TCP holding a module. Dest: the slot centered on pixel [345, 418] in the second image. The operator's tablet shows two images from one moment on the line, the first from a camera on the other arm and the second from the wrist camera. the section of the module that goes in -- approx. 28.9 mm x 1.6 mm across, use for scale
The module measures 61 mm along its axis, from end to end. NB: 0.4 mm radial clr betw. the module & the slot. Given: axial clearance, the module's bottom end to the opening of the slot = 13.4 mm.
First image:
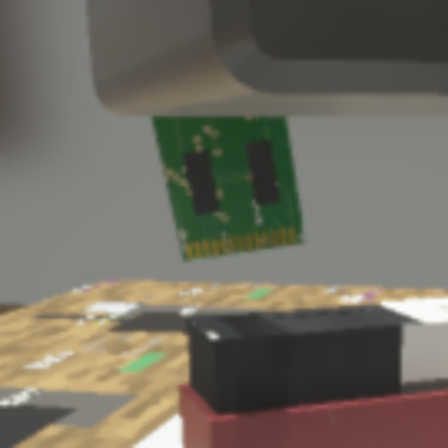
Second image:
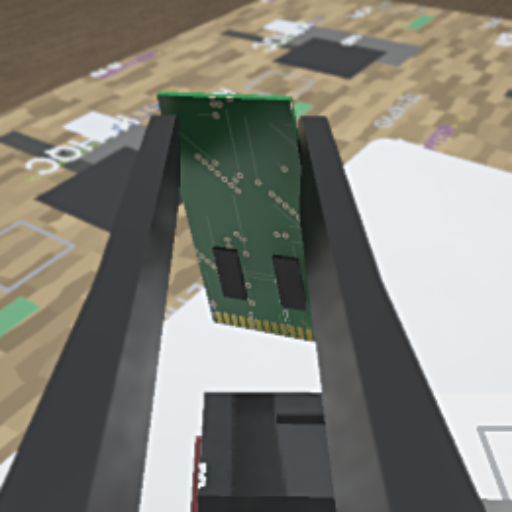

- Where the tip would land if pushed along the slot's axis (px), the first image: (246, 309)
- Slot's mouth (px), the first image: (324, 313)
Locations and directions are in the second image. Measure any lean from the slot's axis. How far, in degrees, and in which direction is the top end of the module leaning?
10° to the left
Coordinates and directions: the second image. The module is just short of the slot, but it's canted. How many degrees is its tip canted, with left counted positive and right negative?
-10°
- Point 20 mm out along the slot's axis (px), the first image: (325, 223)
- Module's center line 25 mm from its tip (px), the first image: (222, 138)
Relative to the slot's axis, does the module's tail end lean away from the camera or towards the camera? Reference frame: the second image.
Towards
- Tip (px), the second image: (271, 332)
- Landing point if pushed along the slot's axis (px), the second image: (270, 378)
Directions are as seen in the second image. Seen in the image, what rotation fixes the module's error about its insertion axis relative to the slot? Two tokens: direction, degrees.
anticlockwise 24
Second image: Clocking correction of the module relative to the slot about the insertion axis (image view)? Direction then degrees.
CCW 24 deg
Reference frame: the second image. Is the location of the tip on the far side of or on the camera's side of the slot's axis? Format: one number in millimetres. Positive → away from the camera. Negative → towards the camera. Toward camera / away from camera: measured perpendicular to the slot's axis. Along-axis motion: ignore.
9.0
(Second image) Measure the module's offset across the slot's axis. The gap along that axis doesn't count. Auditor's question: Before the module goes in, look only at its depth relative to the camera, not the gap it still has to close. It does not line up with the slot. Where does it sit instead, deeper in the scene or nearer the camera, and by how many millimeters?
Deeper in the scene, 9.0 mm
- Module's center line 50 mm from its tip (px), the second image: (231, 141)
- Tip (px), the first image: (244, 252)
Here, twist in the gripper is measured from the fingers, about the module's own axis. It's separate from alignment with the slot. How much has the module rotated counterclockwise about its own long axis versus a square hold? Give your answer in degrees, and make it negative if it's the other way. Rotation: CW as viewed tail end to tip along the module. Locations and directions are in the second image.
-23
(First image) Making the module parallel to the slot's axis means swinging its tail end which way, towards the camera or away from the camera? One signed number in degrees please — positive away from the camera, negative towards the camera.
6
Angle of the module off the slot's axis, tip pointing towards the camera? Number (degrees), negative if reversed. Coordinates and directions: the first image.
-6
